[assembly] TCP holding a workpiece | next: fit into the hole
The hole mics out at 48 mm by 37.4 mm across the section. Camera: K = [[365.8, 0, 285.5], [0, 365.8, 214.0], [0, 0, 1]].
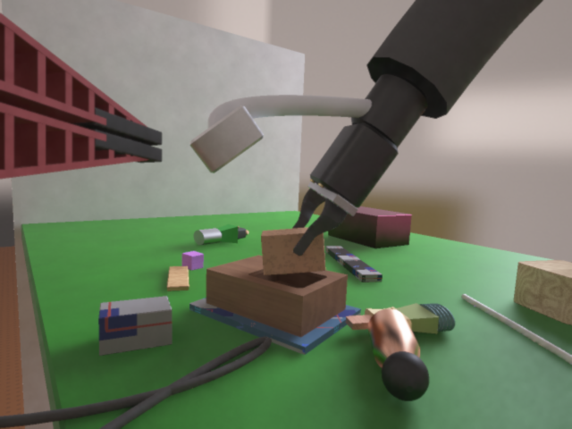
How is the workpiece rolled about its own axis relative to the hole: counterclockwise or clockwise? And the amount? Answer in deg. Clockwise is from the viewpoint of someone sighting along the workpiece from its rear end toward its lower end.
counterclockwise, 37.4°
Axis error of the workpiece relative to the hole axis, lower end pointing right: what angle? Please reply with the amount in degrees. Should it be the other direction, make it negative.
6.4
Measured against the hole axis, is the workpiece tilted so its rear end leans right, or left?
left
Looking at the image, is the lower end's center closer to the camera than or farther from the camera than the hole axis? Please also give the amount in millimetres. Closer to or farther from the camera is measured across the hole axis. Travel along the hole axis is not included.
Unclear from this view: probably between 5.0 mm closer and 7.0 mm farther. A closer look or another angle would help.
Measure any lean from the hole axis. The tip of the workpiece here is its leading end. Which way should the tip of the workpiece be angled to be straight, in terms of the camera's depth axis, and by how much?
Away from the camera, 3.0°
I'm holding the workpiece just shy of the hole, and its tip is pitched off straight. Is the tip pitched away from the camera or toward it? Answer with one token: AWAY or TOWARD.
TOWARD
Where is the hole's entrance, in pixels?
(287, 275)
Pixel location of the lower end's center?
(293, 267)
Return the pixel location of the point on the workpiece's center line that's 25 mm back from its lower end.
(291, 236)
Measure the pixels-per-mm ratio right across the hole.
1.3
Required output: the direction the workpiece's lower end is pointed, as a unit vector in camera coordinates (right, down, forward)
[0.07, 0.99, 0.07]
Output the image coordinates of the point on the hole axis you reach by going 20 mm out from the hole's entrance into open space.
(288, 250)
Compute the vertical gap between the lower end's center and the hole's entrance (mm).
5.6 mm
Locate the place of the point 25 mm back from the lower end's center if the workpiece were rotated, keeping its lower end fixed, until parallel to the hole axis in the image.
(295, 237)
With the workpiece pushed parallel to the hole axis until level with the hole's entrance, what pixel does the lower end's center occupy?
(293, 274)
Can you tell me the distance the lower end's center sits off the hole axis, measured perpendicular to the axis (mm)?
5.3 mm
